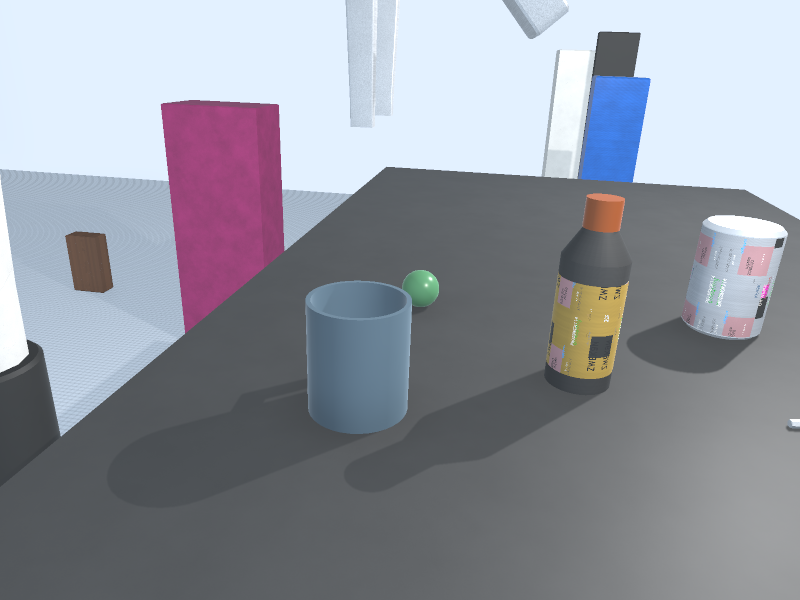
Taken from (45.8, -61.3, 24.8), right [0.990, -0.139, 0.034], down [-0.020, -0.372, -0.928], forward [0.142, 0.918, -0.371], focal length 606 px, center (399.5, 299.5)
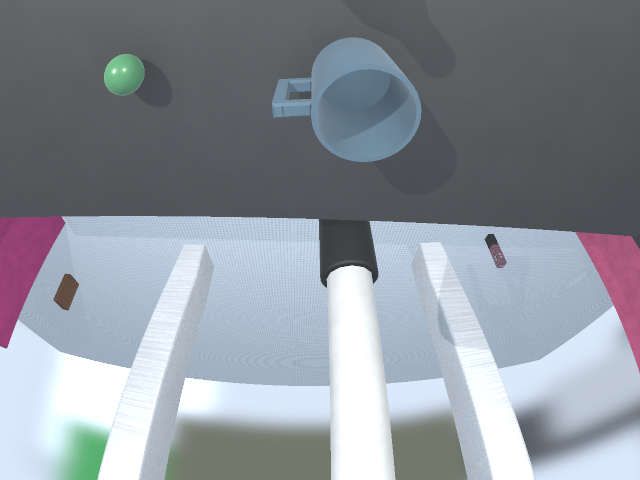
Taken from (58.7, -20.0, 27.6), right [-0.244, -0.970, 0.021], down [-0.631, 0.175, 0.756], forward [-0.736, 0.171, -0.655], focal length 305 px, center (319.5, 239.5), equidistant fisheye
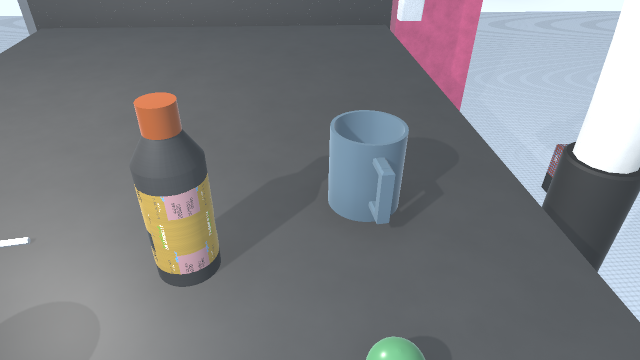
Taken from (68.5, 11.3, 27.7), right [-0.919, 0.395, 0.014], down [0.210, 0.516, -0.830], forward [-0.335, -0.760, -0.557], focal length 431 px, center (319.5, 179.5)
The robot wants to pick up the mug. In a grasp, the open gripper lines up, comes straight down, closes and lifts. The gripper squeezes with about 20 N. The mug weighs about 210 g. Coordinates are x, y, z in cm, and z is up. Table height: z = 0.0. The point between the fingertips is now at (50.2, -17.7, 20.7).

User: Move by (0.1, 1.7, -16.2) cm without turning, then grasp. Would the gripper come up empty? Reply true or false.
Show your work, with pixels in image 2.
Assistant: Open fingertips: (241, 97) and (340, 94)
Their height above the table: 4.5 cm
Way in: clear.
The fingers overlap it by 4.2 cm from their tips.
Width at the pads: 3.2 cm
Once gripped, the pads press on it about 5° from head-on.
Weight: about 210 g
Center of mass: (350, 90), 4.4 cm horizontally from the middle of where it's gripped
The pads can hold that.
Answer: false
